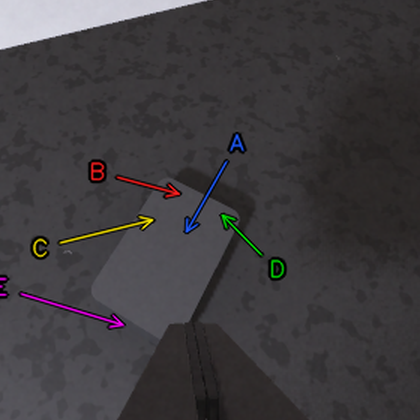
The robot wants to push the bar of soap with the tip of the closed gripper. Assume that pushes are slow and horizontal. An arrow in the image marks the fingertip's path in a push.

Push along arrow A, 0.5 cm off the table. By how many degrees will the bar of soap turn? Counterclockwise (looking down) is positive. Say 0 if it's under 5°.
0
